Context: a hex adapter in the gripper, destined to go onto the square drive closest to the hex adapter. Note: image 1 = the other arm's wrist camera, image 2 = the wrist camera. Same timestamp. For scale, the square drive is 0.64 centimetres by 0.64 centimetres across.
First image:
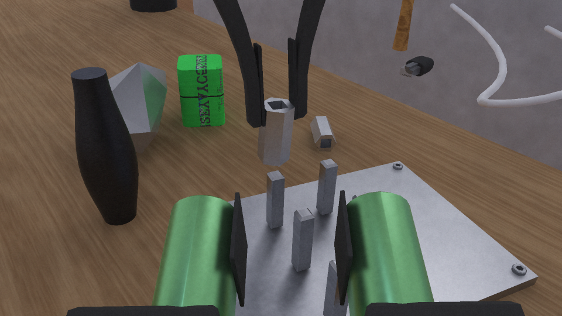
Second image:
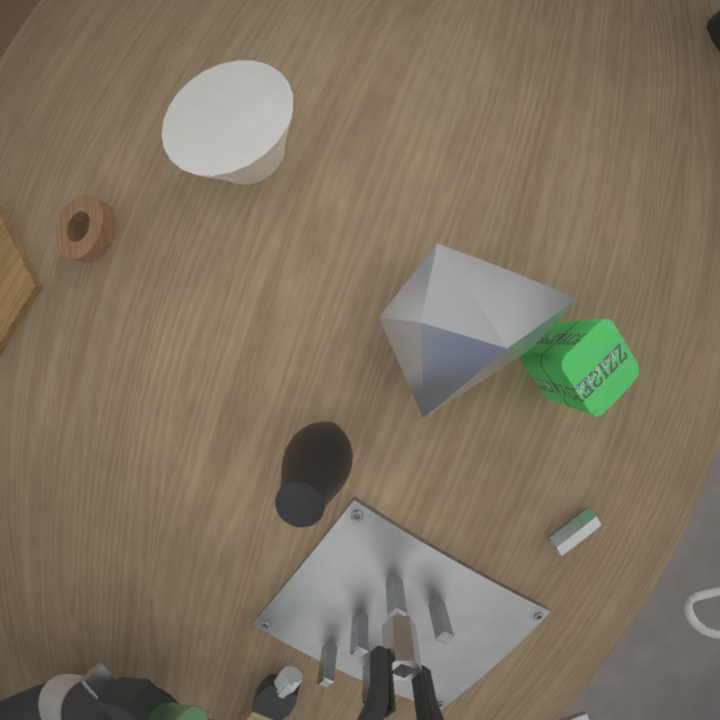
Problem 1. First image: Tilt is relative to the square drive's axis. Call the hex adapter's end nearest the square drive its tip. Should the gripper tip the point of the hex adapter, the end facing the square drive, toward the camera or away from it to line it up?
Toward the camera
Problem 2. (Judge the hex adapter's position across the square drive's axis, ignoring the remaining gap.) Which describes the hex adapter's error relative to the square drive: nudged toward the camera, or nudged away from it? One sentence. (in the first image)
It's nudged away from the camera.
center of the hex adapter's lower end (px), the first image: [273, 157]
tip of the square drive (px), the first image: [275, 173]
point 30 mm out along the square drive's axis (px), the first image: [277, 112]
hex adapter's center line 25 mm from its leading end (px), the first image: [277, 106]
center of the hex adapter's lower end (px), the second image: [398, 625]
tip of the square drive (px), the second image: [397, 616]
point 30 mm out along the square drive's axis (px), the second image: [402, 664]
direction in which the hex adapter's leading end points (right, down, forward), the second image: [0.00, -0.13, 0.99]
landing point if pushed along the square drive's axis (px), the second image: [397, 614]
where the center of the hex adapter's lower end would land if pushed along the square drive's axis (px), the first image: [272, 172]
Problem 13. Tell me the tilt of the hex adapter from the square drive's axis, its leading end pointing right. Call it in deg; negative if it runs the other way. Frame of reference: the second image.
0
